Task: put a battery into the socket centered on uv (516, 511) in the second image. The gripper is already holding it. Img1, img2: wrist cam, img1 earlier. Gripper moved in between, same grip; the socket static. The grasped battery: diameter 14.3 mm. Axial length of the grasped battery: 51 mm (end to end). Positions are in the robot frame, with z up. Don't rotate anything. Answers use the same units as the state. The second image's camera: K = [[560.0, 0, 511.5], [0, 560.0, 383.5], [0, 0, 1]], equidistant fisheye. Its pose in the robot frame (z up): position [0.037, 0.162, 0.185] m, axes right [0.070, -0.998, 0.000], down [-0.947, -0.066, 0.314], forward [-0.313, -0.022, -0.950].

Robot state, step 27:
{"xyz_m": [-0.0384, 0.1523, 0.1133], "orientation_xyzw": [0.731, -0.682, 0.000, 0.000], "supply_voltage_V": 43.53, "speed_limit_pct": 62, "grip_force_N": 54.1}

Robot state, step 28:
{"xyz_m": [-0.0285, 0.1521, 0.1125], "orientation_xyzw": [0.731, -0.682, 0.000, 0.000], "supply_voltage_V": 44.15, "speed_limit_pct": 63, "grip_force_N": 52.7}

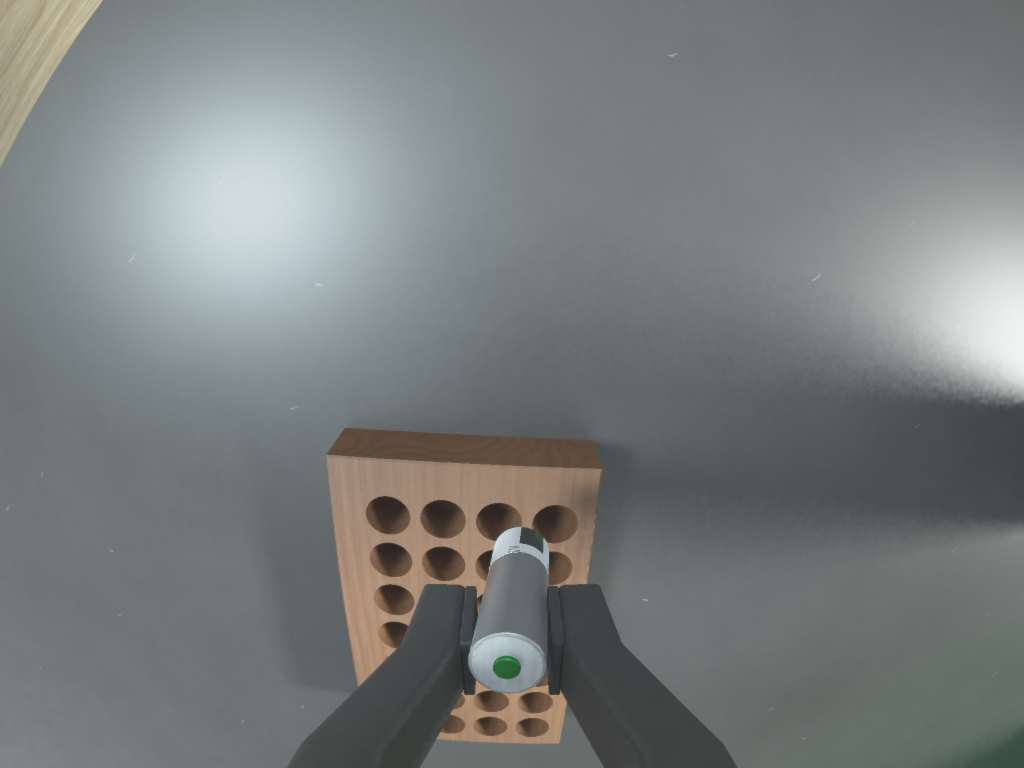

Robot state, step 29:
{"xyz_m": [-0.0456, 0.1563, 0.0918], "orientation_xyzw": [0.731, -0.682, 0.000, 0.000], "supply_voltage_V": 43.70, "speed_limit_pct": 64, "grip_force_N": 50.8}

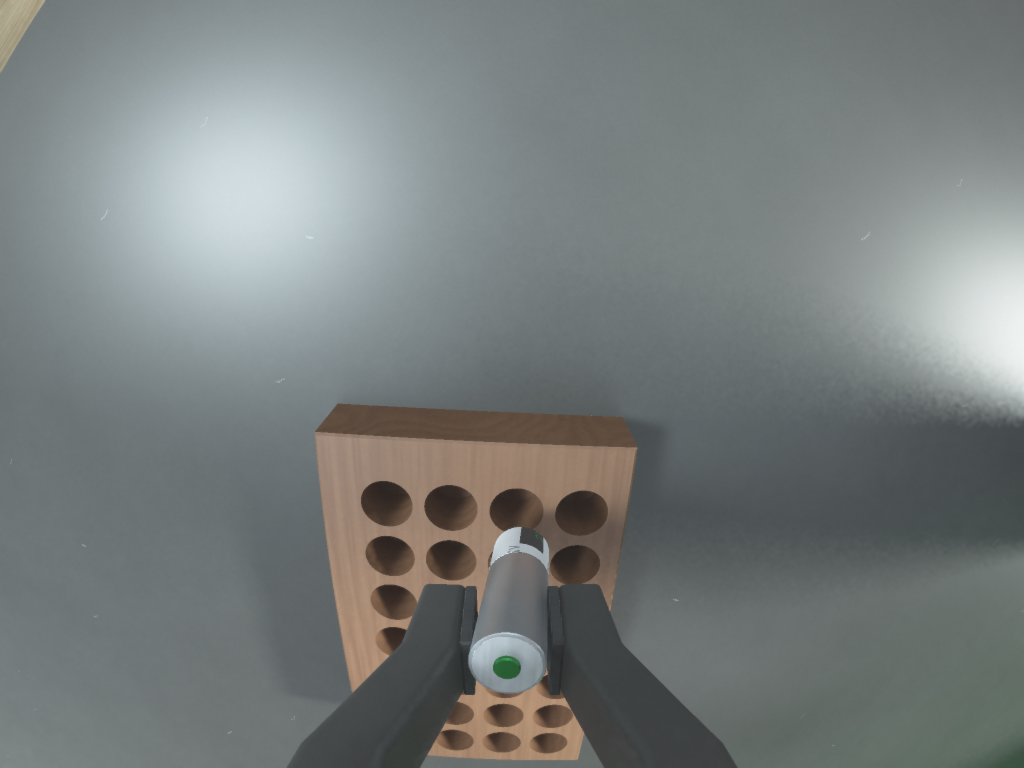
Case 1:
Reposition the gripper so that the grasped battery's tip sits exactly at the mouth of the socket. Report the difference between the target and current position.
[0.0046, 0.0015, -0.0125]

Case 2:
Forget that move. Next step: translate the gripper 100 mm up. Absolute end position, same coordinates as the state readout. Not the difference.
[-0.0456, 0.1563, 0.1918]
